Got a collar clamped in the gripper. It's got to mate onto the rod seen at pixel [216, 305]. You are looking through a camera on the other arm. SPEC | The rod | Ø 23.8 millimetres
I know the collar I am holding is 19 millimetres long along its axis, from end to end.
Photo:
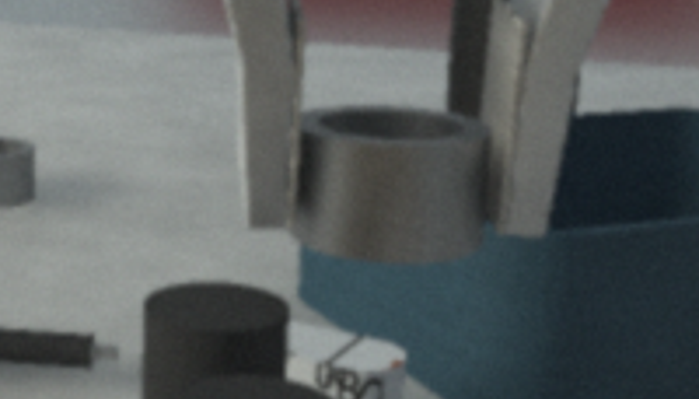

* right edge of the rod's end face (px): (289, 309)
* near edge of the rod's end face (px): (210, 330)
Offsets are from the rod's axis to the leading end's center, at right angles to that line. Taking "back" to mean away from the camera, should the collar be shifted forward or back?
forward
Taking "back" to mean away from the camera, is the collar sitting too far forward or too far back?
too far back
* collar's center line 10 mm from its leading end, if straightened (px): (387, 177)
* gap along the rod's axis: 0.89 cm
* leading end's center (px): (384, 234)
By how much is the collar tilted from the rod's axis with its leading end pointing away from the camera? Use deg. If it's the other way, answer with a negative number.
0
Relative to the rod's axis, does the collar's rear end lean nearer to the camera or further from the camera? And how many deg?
0 deg
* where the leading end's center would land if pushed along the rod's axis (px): (381, 284)
